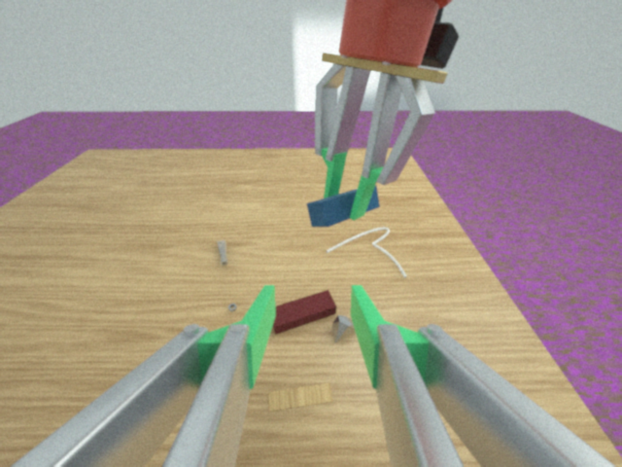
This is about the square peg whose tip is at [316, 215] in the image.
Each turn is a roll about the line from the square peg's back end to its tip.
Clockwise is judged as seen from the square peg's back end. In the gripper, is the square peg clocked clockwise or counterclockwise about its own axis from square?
Clockwise
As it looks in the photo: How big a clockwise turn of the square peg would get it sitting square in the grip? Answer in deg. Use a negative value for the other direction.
30
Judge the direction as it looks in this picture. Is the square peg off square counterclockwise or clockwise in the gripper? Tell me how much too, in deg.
Counterclockwise, 30 degrees
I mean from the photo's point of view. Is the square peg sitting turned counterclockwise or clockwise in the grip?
Counterclockwise
